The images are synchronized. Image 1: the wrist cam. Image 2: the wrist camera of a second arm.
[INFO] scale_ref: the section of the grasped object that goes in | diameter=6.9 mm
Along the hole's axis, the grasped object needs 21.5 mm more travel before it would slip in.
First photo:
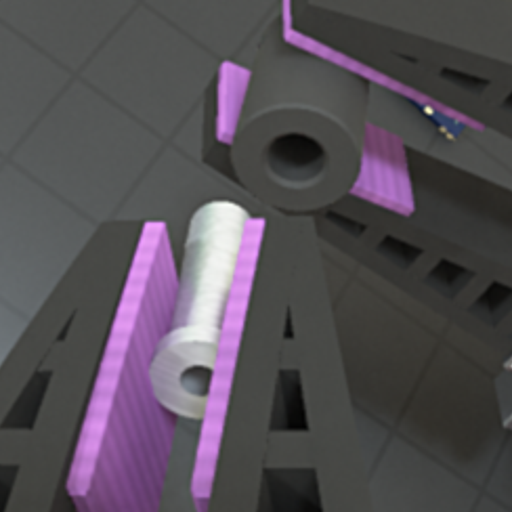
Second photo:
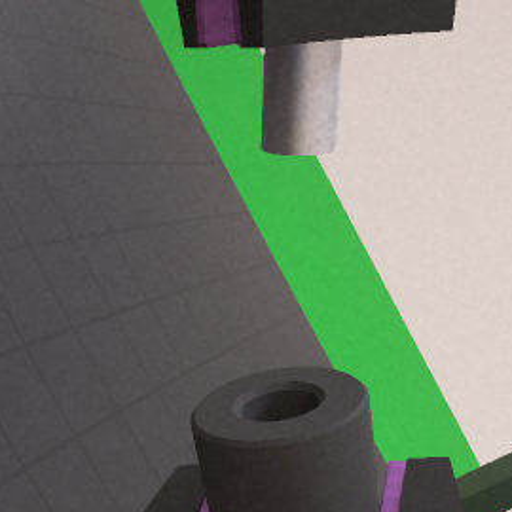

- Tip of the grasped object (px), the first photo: [222, 229]
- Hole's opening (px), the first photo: [295, 160]
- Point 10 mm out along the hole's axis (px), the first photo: [286, 210]
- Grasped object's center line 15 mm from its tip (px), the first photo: [208, 317]
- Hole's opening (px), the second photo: [278, 400]
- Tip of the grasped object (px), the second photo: [299, 148]
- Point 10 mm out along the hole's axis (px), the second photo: [264, 296]
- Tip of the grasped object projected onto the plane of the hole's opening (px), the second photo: [321, 365]
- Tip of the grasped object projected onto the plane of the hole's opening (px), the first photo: [249, 117]
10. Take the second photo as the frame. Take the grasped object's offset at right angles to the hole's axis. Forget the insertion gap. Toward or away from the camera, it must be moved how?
Toward the camera
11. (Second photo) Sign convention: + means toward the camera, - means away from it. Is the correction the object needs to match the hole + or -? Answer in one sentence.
The correction is +.
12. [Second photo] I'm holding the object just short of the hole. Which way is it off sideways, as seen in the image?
Right.
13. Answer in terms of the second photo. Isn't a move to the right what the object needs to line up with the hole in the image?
No
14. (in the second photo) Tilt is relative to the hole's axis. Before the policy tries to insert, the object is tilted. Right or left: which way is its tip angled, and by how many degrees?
Left, 7 degrees
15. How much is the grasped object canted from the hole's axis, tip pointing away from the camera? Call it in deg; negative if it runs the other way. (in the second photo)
2
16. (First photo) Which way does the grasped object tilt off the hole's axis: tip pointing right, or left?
Left
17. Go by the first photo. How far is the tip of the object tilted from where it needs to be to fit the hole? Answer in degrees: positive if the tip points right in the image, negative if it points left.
-3°
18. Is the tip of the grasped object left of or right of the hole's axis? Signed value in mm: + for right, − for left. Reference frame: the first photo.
-6.6
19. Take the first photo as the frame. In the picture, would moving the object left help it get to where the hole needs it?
No
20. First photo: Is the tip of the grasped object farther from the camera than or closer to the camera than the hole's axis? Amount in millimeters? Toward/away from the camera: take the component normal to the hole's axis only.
5.0 mm closer
